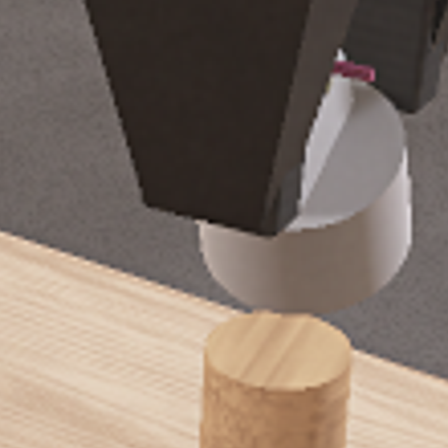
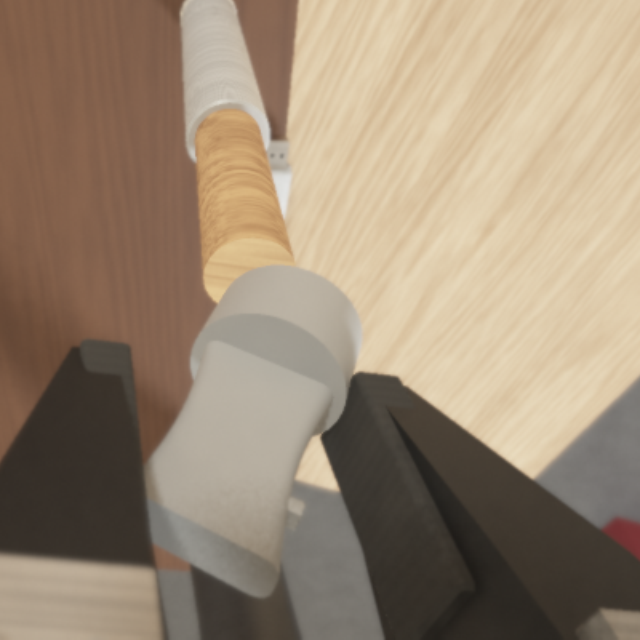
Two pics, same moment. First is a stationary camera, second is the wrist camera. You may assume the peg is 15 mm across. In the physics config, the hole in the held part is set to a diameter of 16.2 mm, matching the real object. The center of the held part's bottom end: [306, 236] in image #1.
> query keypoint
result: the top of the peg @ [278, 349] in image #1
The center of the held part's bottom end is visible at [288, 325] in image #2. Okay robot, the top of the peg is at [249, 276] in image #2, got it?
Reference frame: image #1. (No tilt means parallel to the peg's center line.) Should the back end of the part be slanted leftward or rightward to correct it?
It should be slanted rightward.
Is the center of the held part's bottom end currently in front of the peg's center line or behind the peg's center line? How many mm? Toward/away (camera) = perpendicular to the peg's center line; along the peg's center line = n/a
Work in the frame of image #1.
5 mm behind
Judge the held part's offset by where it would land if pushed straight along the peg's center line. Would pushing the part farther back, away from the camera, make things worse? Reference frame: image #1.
Yes
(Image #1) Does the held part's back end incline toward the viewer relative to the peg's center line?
Yes
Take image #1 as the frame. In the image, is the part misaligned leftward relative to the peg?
No
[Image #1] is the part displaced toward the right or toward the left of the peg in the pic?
toward the right
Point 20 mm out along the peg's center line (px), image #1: [290, 179]
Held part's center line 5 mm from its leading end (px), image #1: [302, 204]
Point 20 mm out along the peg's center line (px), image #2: [262, 358]
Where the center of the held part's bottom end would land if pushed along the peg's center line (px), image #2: [278, 283]
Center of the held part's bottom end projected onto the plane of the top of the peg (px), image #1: [299, 327]
